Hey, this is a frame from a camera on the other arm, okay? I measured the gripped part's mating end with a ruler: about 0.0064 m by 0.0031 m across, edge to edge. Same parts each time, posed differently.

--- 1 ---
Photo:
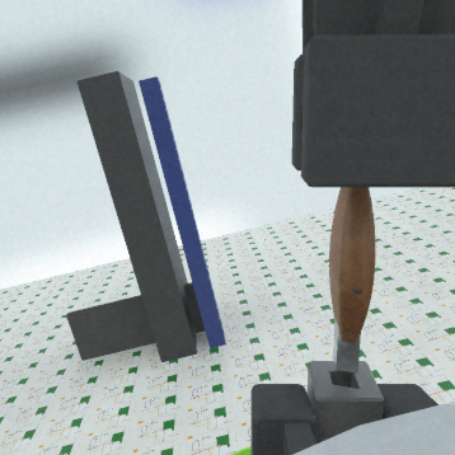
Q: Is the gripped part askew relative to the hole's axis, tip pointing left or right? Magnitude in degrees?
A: 0°
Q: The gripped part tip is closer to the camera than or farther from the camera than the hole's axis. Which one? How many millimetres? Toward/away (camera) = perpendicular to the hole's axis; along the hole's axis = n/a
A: 0.0 mm
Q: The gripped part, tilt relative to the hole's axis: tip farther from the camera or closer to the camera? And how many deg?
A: 0°
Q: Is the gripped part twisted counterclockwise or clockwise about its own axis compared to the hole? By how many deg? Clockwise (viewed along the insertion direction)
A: 0°
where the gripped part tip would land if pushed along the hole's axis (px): (343, 377)
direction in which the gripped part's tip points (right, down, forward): [0.00, 0.95, 0.32]

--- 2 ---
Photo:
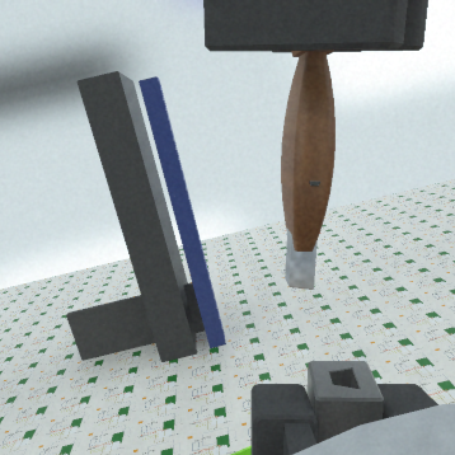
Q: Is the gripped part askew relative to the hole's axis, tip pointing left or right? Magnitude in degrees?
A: left, 2°
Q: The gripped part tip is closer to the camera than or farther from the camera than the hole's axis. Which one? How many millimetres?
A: closer, 7.8 mm
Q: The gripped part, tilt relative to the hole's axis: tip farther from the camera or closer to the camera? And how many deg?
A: 0°
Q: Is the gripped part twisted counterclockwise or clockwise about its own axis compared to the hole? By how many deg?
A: counterclockwise, 5°
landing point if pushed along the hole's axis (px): (294, 398)
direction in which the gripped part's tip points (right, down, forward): [-0.03, 0.95, 0.32]

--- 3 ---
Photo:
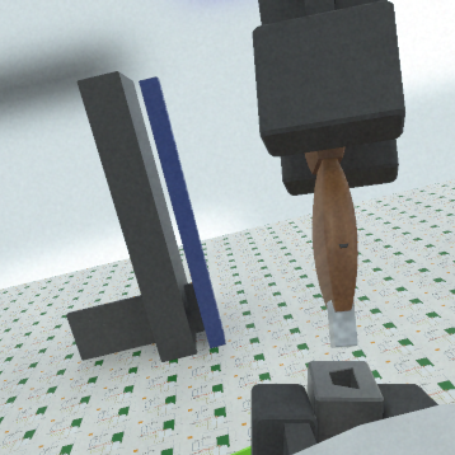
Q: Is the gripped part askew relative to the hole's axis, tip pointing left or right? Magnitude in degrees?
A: right, 8°
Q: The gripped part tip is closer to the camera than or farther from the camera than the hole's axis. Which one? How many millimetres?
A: closer, 1.4 mm
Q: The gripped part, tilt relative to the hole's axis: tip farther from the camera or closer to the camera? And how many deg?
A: closer, 25°
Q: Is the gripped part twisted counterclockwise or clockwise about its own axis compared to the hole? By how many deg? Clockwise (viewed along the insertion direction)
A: counterclockwise, 3°
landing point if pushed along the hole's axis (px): (341, 381)
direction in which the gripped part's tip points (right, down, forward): [0.07, 0.99, -0.12]

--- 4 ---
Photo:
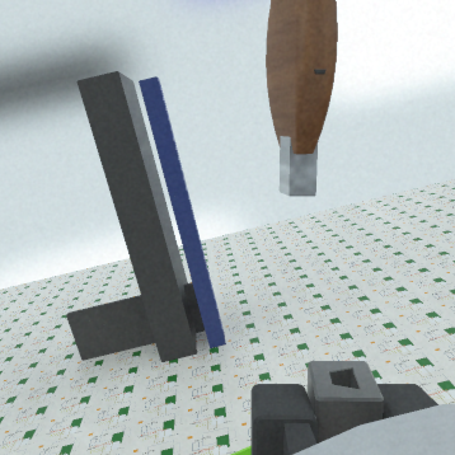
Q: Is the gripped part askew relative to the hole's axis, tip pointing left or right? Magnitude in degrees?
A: 0°
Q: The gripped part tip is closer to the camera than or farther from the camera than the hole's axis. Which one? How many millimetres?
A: closer, 8.0 mm
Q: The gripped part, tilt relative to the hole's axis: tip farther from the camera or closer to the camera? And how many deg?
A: 0°
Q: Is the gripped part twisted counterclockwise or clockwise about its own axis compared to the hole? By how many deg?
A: counterclockwise, 16°
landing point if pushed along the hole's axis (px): (289, 398)
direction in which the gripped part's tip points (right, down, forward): [0.00, 0.95, 0.32]

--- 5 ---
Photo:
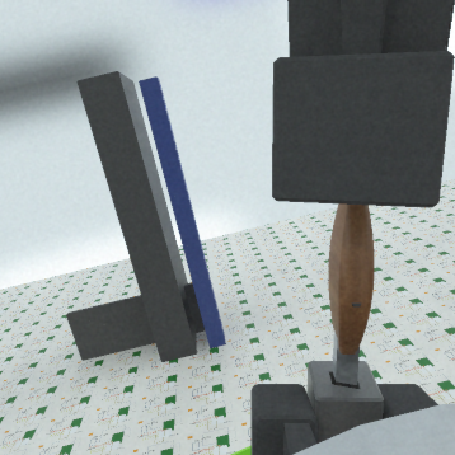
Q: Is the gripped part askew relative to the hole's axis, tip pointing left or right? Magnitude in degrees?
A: 0°
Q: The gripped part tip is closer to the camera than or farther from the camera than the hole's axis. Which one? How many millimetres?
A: closer, 0.2 mm
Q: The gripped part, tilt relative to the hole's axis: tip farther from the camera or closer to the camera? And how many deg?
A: 0°
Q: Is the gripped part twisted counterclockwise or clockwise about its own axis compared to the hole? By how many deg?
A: 0°
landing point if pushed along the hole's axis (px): (343, 378)
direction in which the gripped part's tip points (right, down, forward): [0.01, 0.95, 0.32]

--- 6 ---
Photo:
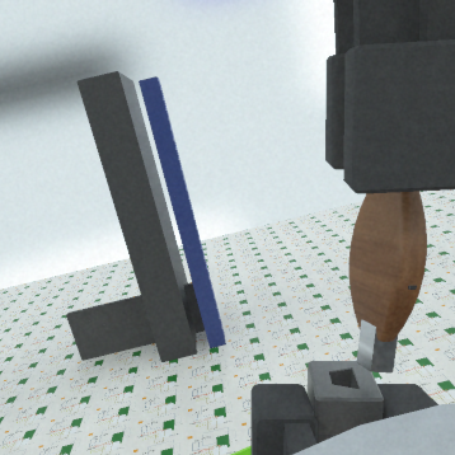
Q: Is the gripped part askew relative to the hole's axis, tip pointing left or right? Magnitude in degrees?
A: left, 2°
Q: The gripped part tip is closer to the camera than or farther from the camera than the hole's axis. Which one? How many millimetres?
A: closer, 0.5 mm
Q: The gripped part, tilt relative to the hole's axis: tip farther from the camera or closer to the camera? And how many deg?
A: closer, 4°
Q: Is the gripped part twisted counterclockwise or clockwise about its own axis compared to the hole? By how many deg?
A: counterclockwise, 22°
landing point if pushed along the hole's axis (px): (370, 381)
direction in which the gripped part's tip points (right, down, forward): [-0.05, 0.96, 0.27]

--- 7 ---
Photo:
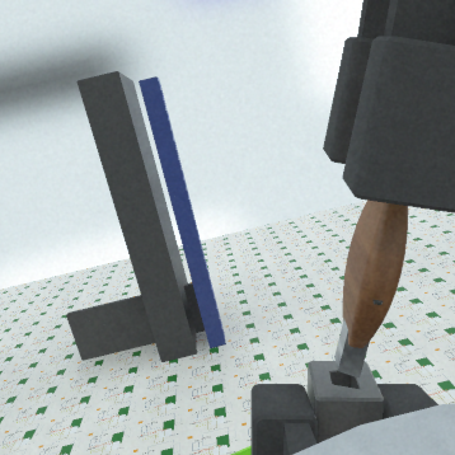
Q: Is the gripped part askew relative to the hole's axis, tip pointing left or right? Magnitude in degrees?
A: left, 10°
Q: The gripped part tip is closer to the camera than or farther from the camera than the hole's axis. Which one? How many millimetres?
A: closer, 1.3 mm
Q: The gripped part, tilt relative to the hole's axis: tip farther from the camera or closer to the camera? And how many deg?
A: farther, 5°
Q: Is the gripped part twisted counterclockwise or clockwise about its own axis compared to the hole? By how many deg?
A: counterclockwise, 1°
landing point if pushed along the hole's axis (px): (344, 381)
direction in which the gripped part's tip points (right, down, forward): [-0.14, 0.89, 0.43]

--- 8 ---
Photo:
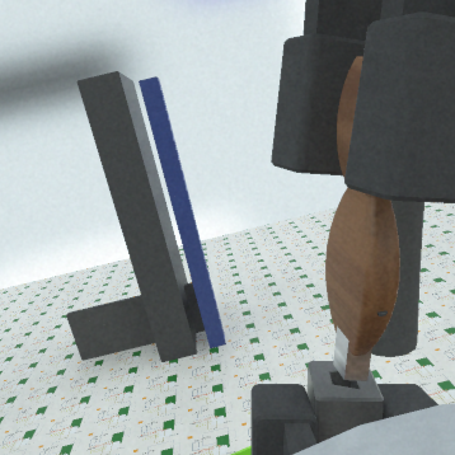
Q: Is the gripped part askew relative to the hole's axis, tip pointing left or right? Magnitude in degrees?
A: left, 2°
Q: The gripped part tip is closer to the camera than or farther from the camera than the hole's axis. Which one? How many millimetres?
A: closer, 3.4 mm
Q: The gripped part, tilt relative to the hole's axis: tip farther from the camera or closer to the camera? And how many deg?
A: farther, 12°
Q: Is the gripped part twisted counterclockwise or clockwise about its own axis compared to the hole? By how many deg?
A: counterclockwise, 18°
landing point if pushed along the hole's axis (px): (347, 387)
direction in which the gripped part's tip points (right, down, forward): [0.00, 0.86, 0.52]
